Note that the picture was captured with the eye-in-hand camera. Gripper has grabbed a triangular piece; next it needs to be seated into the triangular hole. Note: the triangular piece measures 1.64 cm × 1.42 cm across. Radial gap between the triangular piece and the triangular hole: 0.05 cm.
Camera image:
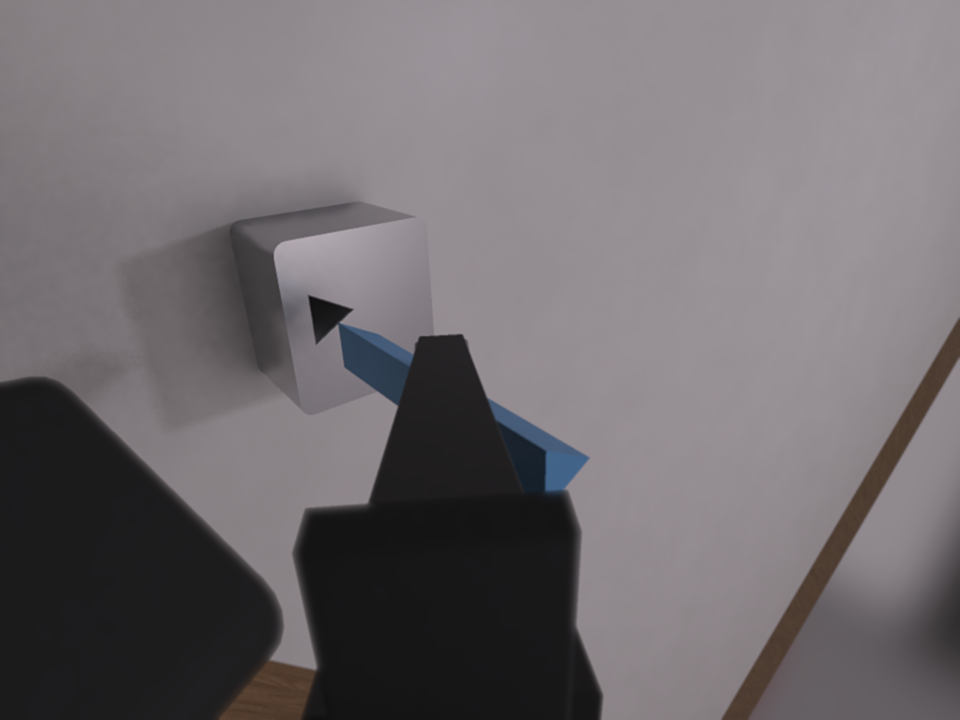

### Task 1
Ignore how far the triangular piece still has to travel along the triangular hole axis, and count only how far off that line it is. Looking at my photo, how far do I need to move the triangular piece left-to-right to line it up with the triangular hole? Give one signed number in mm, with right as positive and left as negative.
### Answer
+2.4 mm
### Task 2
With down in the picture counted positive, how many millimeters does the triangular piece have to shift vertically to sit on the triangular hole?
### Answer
-0.9 mm
